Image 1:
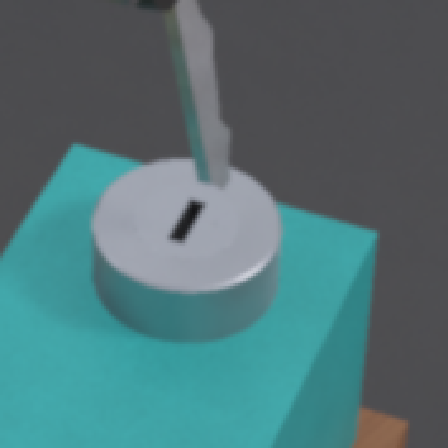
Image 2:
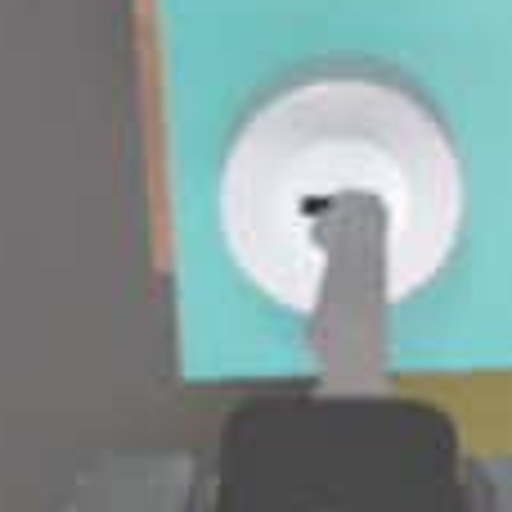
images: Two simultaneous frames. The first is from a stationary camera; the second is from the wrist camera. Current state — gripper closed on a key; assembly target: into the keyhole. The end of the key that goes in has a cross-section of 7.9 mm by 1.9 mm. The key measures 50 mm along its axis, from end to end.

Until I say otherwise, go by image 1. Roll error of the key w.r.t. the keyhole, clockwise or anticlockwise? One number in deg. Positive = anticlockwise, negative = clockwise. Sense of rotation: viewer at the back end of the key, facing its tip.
-2
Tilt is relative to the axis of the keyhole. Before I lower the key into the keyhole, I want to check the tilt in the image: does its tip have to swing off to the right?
No
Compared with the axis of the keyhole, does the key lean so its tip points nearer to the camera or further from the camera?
Nearer
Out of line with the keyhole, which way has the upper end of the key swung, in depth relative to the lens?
Away from the lens
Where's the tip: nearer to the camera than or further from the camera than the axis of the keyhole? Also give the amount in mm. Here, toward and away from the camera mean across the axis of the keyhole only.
Nearer, 2 mm
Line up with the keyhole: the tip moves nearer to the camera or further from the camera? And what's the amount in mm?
Further, 2 mm
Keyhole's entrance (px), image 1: (186, 221)
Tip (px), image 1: (220, 183)
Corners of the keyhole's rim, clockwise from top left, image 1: (190, 199), (206, 203), (183, 244), (167, 239)
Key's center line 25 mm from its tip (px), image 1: (188, 23)
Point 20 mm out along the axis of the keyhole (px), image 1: (189, 110)
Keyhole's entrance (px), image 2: (339, 204)
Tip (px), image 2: (348, 195)
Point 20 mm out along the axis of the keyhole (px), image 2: (347, 287)
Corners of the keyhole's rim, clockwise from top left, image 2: (298, 195), (380, 192), (380, 213), (299, 217)
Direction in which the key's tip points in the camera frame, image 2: [0.10, -0.70, 0.71]
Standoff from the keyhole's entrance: 9 mm
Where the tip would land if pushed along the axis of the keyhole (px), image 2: (345, 160)
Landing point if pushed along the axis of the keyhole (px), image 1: (218, 234)
